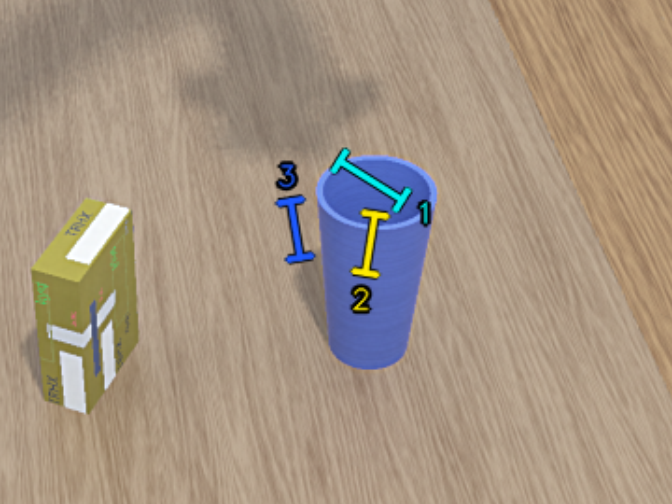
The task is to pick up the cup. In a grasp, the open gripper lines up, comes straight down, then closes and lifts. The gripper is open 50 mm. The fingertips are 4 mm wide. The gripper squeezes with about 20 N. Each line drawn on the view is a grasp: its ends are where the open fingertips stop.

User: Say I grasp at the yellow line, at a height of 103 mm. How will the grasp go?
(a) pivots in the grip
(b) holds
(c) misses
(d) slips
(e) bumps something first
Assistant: b
